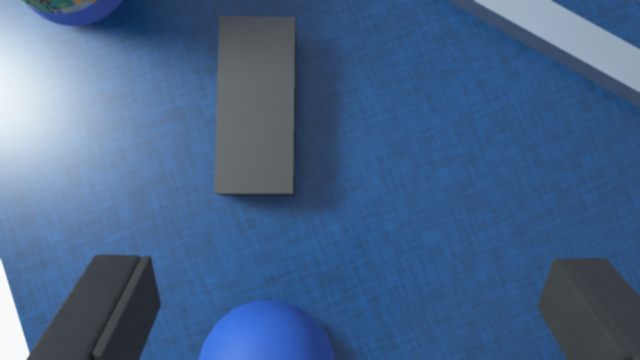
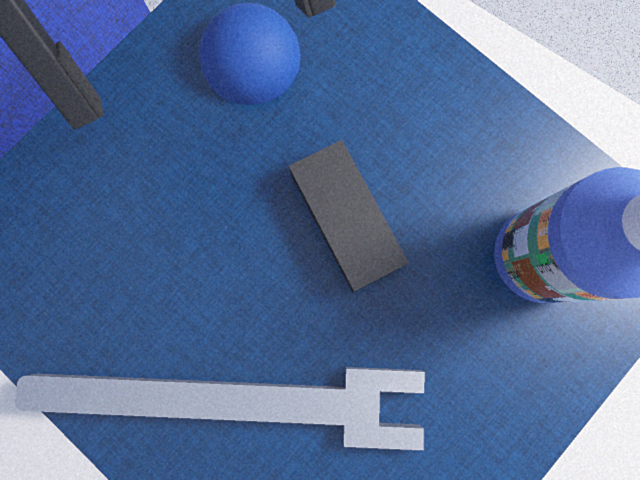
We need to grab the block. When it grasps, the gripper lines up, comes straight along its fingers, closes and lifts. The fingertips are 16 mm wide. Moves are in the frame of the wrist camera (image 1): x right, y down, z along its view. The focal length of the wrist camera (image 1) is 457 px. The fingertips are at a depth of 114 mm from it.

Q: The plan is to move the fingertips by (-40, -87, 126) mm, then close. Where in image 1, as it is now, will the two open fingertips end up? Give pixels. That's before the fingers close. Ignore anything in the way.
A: (166, 61) and (351, 63)

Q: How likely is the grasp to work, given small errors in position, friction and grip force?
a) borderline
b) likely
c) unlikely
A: b

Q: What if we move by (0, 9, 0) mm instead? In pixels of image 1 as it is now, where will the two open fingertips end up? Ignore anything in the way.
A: (156, 317) and (544, 319)

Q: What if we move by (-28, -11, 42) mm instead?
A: (118, 222) and (402, 224)
